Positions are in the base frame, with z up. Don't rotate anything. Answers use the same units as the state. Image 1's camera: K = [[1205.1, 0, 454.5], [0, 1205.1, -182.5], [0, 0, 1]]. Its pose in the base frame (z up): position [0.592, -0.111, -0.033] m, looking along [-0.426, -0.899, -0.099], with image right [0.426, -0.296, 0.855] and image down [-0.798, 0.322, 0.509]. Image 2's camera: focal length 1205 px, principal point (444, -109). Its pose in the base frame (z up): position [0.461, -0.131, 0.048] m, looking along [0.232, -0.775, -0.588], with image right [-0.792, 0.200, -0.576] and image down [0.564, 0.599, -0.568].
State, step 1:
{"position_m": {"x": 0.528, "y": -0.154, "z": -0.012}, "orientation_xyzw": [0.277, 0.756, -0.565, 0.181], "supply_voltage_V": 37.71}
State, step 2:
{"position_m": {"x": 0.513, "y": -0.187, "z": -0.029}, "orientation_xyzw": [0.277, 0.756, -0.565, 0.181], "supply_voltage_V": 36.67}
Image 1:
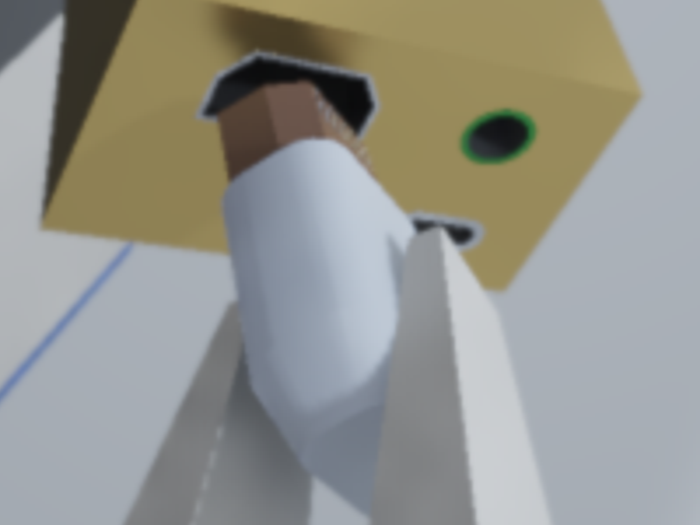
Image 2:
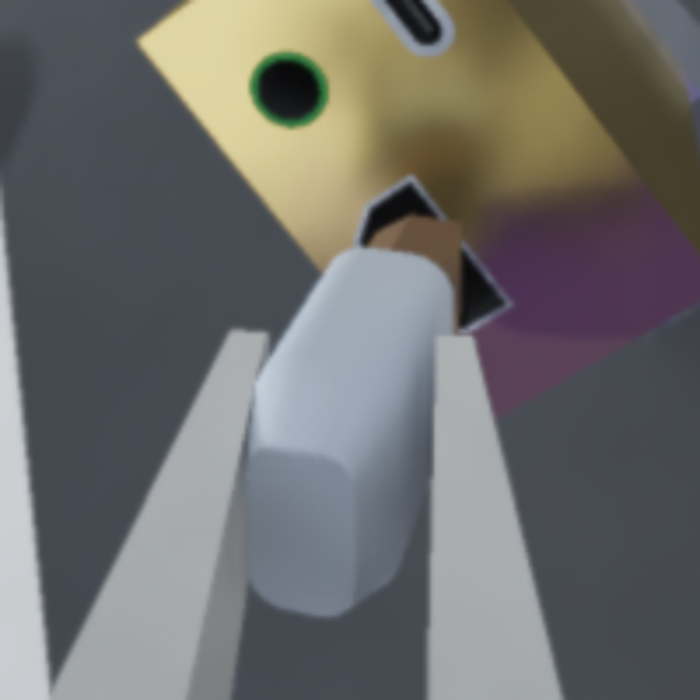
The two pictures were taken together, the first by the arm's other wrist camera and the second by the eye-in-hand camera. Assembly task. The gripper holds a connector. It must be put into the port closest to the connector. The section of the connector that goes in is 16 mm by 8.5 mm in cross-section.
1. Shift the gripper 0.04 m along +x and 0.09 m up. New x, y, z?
{"x": 0.553, "y": -0.187, "z": 0.061}
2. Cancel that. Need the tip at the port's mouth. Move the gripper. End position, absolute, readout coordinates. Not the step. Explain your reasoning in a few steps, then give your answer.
Now at {"x": 0.513, "y": -0.187, "z": -0.029}
Move by {"x": 0.000, "y": -0.004, "z": -0.003}
x: 0.513 + 0.000 = 0.513
y: -0.187 - 0.004 = -0.191
z: -0.029 - 0.003 = -0.032
So: {"x": 0.513, "y": -0.191, "z": -0.032}
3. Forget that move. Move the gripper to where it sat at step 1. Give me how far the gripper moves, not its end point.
{"x": 0.015, "y": 0.033, "z": 0.017}
